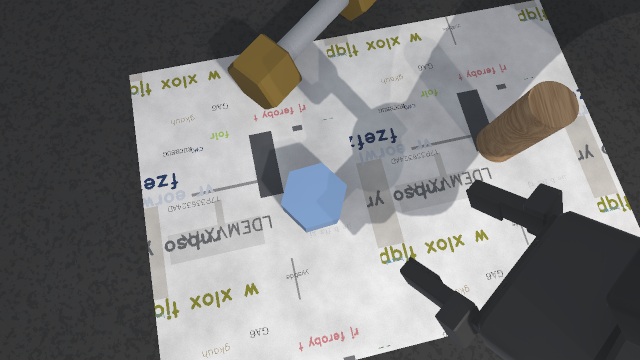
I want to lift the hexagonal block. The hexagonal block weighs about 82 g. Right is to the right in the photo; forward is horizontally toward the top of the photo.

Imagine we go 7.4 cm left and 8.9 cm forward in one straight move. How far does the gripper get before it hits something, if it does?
All the way
